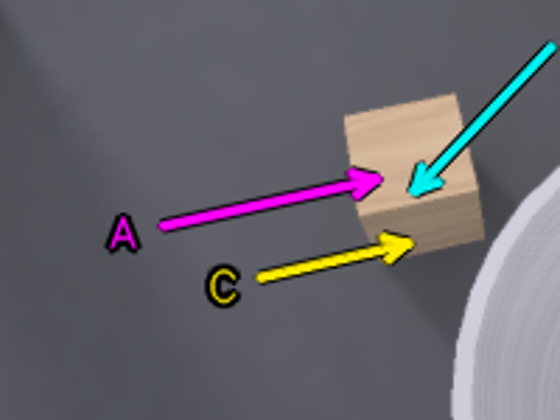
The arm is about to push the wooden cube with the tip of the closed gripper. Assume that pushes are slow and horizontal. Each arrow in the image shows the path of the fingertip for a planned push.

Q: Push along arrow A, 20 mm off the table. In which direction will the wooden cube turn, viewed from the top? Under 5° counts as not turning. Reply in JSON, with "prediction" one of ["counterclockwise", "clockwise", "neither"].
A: {"prediction": "neither"}
